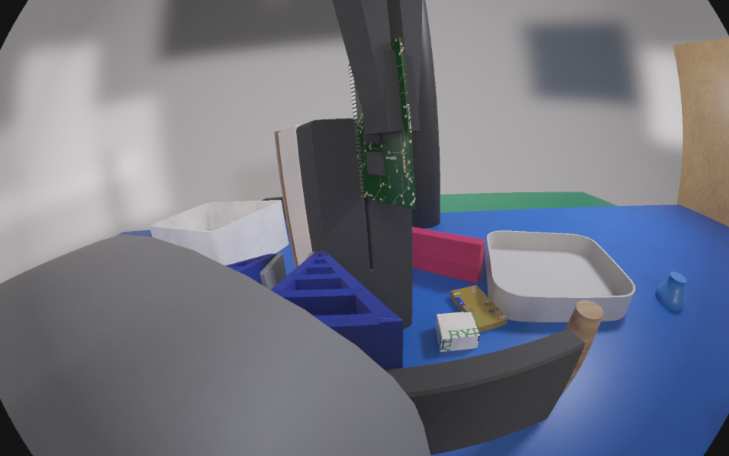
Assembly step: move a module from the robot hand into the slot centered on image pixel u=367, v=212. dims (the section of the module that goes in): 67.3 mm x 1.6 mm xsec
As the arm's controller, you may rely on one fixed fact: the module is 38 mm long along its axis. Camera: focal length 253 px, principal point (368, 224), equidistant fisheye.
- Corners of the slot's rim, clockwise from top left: (360, 149), (364, 149), (373, 267), (370, 268)
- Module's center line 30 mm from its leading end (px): (394, 123)
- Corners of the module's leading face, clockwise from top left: (348, 66), (351, 67), (362, 193), (360, 194)
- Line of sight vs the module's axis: 31°

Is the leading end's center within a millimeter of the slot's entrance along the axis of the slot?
Yes
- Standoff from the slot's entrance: 0.2 mm
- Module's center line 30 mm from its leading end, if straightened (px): (394, 123)
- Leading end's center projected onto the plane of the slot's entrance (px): (355, 129)

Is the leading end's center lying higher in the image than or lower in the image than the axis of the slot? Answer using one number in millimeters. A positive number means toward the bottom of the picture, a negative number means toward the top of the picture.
-41.4

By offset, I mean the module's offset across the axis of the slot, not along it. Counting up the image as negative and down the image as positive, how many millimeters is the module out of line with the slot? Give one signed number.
-41.4 mm

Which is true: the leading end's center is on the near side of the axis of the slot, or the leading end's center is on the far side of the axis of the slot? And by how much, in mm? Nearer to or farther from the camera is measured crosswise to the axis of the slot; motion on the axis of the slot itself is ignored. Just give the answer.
Near side, 12.2 mm

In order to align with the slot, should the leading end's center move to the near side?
No
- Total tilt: 0°
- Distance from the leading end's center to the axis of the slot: 43.2 mm
